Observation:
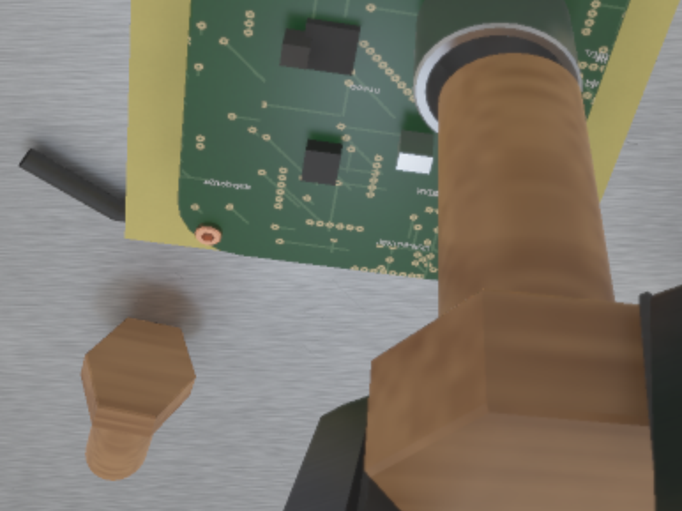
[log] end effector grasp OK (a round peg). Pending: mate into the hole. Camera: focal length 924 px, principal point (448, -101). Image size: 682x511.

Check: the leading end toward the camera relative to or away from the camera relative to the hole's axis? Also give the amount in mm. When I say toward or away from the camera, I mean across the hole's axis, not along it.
1 mm away

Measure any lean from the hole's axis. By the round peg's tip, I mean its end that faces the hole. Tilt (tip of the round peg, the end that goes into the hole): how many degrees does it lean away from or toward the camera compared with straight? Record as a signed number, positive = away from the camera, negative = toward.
-6°

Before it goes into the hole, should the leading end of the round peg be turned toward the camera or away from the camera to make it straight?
away
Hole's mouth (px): (497, 92)
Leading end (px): (510, 104)
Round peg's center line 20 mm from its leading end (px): (521, 244)
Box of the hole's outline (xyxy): [425, 35, 569, 145]
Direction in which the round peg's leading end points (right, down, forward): [-0.01, -0.59, 0.81]
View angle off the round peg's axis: 49 degrees
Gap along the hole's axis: 1 mm
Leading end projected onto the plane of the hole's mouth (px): (509, 98)
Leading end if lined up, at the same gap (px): (497, 98)
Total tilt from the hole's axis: 6 degrees
